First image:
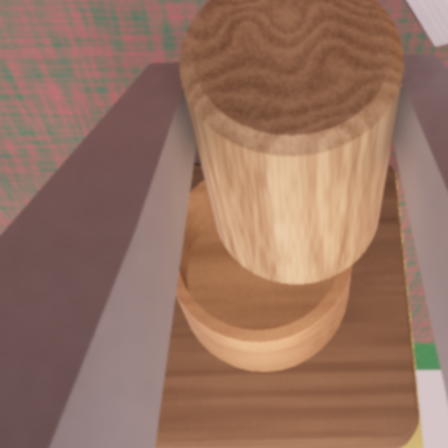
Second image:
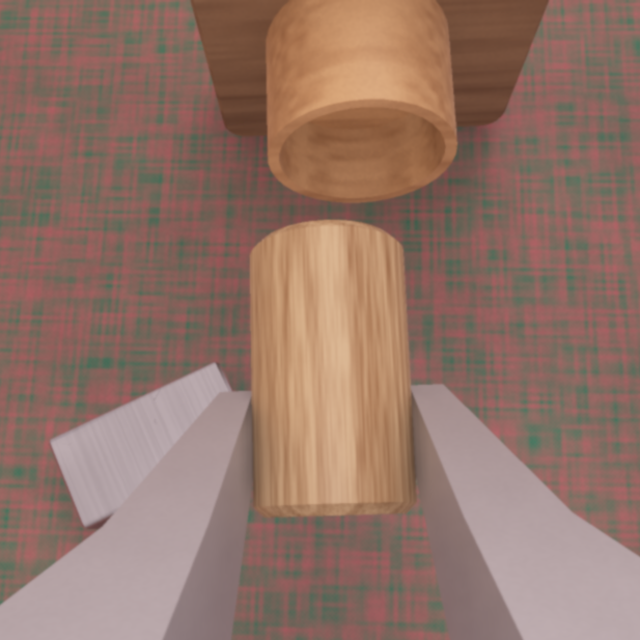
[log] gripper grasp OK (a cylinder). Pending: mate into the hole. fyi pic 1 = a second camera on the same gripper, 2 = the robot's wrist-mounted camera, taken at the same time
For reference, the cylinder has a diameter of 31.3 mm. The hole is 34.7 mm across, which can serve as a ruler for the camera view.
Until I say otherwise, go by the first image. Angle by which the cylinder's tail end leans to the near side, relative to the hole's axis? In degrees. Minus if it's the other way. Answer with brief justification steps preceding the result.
Leading end at (296, 207)
50 mm back along its center line: (291, 64)
If it were straight, that would be at (291, 71)
The difference has a component of 8.0 px to the far side
At about 6.05 px/mm, that's 8.0 / 6.05 = 1.3 mm
Its tail end leans asin(1.3 / 50) = 1° that way, so its leading end points to the near side
Answer: -1
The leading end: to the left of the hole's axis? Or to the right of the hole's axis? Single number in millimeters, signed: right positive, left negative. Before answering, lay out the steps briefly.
Leading end at (296, 207), hole at (259, 246)
Gap along the axis ≈ 19.7 mm
Pushed straight in, it lands at (297, 243)
Its miss has a component of 38.6 px right
Scale that way ≈ 4.77 px/mm
Offset = 38.6 / 4.77 = 8.1 mm
Answer: 8.1
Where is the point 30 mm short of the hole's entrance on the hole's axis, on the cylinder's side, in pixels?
(250, 189)
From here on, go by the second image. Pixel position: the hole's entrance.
(361, 157)
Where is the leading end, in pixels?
(326, 248)
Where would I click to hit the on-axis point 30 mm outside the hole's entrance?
(367, 293)
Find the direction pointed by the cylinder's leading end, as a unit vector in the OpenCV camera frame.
[-0.03, -0.98, 0.17]
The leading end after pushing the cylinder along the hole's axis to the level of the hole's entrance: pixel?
(323, 160)
